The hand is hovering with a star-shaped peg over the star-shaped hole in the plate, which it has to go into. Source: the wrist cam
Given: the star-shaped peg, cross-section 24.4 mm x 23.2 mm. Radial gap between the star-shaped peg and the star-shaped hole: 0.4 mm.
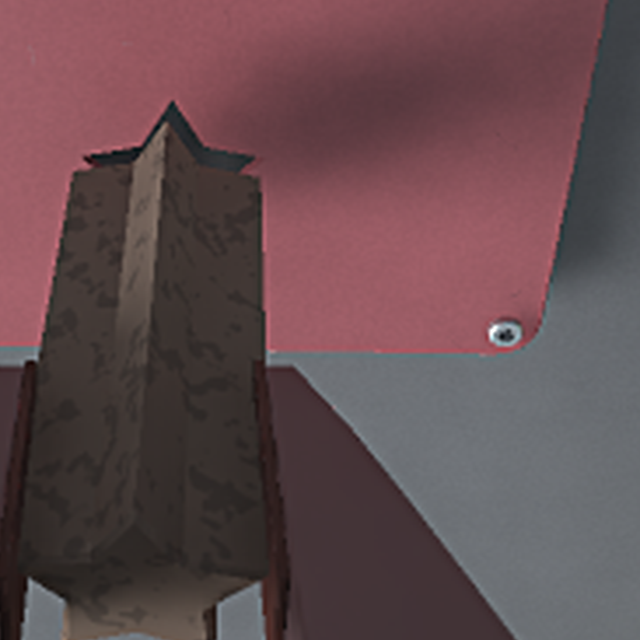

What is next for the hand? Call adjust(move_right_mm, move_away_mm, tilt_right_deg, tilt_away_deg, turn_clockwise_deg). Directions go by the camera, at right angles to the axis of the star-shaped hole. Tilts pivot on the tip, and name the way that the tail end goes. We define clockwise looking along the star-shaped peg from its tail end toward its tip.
adjust(0.8, 4.3, 1, -7, -1)
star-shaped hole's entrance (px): (172, 182)
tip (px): (166, 194)
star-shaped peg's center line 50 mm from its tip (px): (139, 548)
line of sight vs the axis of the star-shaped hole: 35°
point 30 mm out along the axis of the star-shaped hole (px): (166, 328)

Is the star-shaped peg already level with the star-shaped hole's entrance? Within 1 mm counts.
no
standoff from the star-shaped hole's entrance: 9.0 mm
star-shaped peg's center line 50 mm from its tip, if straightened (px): (151, 510)
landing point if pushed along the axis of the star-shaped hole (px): (168, 156)
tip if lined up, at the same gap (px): (171, 220)
